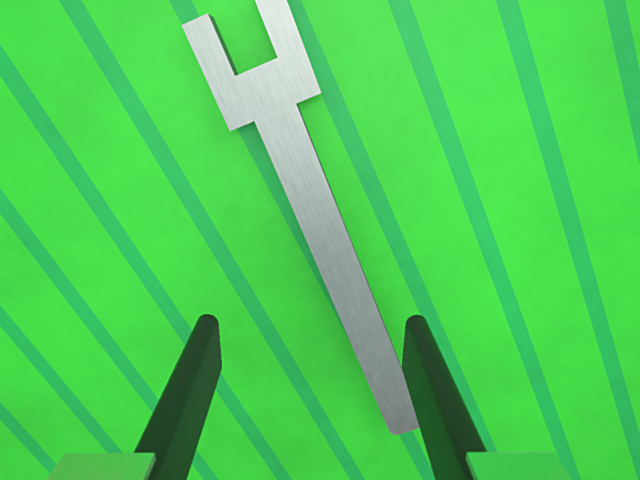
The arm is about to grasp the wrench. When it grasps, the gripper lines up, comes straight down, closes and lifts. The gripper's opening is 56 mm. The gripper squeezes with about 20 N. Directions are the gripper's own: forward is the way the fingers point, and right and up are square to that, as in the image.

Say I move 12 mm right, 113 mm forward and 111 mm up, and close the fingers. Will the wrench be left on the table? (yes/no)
yes

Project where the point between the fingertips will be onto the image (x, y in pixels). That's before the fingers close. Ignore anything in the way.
(339, 0)
